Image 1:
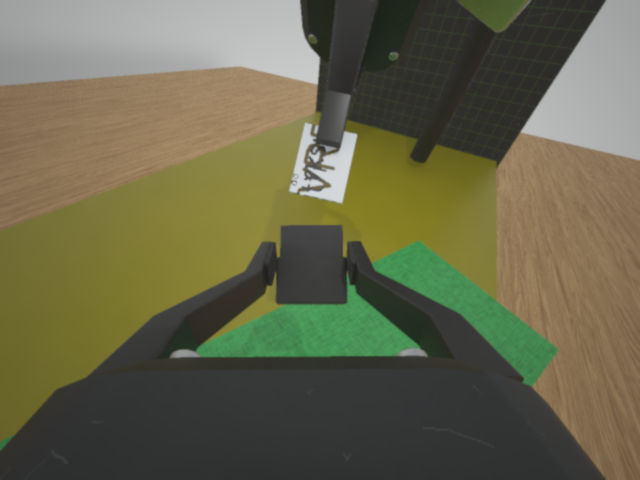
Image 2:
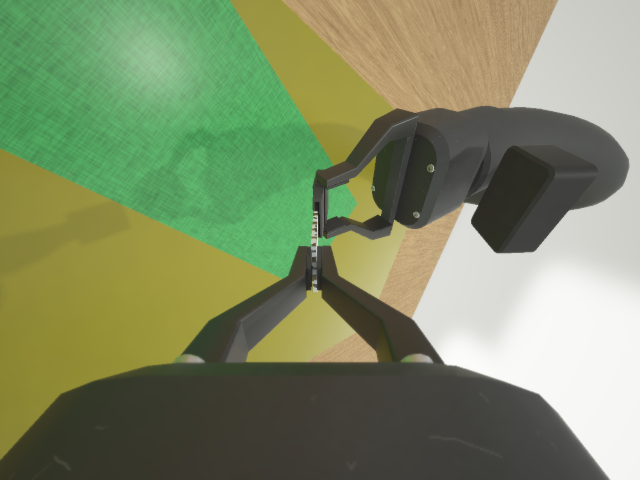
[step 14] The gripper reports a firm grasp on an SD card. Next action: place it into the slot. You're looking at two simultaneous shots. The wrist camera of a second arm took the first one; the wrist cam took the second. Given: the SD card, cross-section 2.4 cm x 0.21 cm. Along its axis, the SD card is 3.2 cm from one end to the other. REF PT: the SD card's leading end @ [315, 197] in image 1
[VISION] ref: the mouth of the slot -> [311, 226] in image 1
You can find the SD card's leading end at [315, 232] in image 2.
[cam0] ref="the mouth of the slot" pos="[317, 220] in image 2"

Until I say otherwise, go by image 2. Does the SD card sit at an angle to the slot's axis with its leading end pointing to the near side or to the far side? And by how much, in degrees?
13.6° to the far side
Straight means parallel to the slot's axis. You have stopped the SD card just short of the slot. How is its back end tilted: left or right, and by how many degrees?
Right, 3.3°
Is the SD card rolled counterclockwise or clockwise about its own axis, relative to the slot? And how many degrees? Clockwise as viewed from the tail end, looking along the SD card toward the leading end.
0.0°
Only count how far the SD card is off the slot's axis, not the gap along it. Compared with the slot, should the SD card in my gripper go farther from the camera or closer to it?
It should go farther from the camera.
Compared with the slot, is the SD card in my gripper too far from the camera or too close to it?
It's too close to the camera.
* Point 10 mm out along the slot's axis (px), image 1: [311, 204]
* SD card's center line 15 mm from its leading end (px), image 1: [323, 165]
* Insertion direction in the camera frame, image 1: [0.00, 0.99, -0.13]
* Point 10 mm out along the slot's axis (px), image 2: [315, 231]
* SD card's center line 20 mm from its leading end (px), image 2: [315, 253]
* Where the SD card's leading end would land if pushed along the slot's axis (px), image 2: [318, 217]
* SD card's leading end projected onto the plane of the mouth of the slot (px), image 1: [315, 225]
